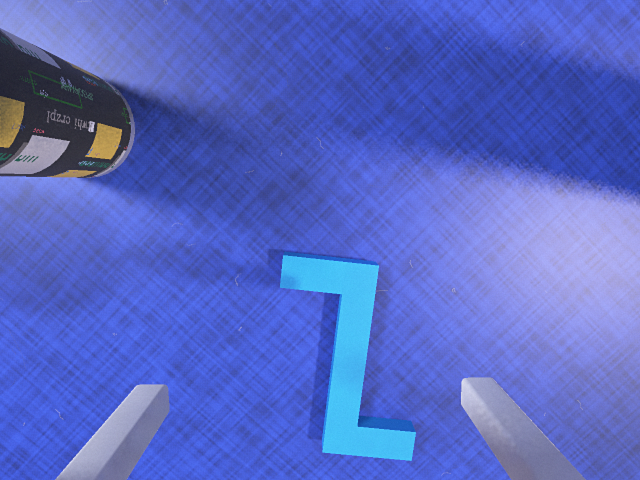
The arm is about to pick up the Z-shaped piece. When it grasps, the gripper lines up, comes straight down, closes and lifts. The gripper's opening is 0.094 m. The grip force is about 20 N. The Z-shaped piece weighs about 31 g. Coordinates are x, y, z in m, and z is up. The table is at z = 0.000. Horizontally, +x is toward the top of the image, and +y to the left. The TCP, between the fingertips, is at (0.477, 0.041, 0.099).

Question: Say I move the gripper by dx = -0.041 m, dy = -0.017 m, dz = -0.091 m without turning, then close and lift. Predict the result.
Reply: It's held firmly, and lifts cleanly.

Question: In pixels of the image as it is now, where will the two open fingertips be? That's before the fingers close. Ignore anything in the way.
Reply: (259, 382) and (428, 378)

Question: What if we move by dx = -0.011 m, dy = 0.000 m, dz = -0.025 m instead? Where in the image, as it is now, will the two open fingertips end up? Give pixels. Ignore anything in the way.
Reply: (193, 390) and (435, 385)

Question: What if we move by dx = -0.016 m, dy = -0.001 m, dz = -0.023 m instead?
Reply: (195, 405) and (439, 400)

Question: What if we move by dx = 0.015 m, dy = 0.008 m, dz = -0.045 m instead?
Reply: (186, 310) and (406, 306)

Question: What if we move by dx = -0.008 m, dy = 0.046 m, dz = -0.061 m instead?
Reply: (115, 346) and (316, 342)

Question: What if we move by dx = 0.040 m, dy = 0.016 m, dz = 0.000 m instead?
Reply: (109, 275) and (413, 270)

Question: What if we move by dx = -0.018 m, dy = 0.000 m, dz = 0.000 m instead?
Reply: (172, 447) and (457, 441)
